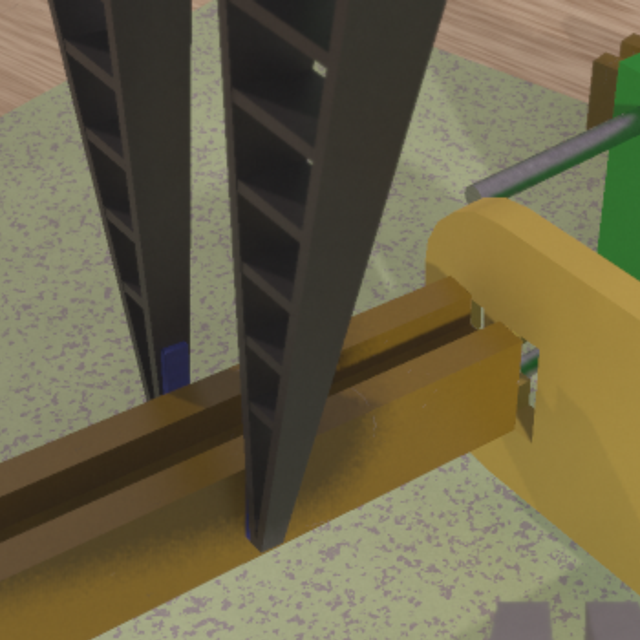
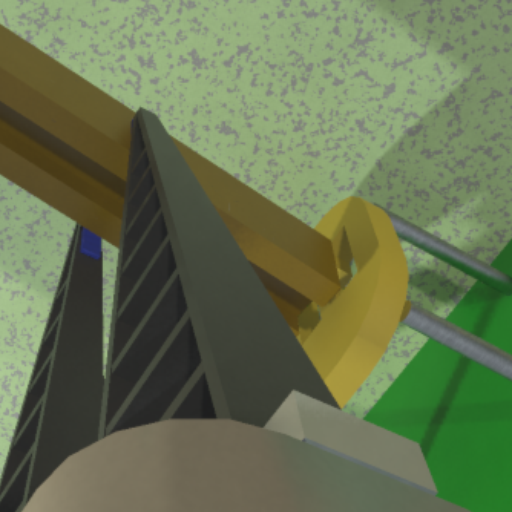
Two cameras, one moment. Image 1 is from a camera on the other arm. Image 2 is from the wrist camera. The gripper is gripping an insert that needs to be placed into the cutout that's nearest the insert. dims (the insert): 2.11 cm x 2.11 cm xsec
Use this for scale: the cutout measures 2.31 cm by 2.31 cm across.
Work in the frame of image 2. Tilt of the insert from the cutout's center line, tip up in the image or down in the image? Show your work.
Tip at (308, 295)
50 mm back along its center line: (130, 181)
If it were straight, that would be at (120, 196)
The difference has a component of 18.2 px up in the image
At about 4.41 px/mm, that's 18.2 / 4.41 = 4.1 mm
Its back end leans asin(4.1 / 50) = 5° that way, so its tip points down in the image
So: down

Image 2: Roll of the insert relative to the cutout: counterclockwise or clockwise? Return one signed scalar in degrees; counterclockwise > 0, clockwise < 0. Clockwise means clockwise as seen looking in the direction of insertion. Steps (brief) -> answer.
Across its tip, its midline runs from (282, 324) to (336, 265)
Matched to the cutout, that would run from (282, 324) to (336, 264)
So it's rolled about 1° clockwise
So: -1

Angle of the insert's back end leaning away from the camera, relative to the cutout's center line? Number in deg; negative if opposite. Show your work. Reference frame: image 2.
If it were straight, the insert would be seen about 70° from end-on
It's seen about 68° from end-on
Its back end leans 70 - 68 = 2° toward the camera, so its tip points away from the camera
So: -2

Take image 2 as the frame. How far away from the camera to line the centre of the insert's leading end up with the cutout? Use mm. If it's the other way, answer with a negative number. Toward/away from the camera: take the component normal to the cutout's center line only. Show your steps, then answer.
Image 2: tip at (308, 295), cutout at (323, 283)
Image 1: tip at (485, 352), cutout at (493, 366)
Let g be the gap along the axis, d the offset away from image 2's camera, and s the offset downward in image 2
s ≈ 4.1 mm
In image 2 it looks 1.7 mm out along the axis: 0.94 g + 0.35 d = 1.7
In image 1 it looks -2.8 mm across the axis (down is positive): 0.9 d + 0.44 s = -2.8
Solving: g = 3.7 mm, d = -5.1 mm
So: 5.1

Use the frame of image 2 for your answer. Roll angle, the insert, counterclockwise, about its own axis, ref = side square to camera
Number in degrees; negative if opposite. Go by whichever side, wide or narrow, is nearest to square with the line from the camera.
-24

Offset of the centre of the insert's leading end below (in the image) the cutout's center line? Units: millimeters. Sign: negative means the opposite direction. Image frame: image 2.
4.1

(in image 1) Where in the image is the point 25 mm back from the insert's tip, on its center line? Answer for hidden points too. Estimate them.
(368, 405)

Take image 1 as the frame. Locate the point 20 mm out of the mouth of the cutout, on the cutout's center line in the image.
(410, 413)

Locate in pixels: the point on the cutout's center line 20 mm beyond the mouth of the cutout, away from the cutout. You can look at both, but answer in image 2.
(251, 245)

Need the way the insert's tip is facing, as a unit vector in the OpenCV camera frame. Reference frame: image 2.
[0.83, 0.54, 0.14]

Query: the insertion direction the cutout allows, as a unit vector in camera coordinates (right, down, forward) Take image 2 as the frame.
[0.88, 0.47, 0.10]

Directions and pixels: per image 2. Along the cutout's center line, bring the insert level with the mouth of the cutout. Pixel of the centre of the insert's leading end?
(322, 302)

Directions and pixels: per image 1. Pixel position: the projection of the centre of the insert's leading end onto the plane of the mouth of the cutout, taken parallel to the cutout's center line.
(500, 344)

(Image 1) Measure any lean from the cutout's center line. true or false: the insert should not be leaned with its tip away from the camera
false

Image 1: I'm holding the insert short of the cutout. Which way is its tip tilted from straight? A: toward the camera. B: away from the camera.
A
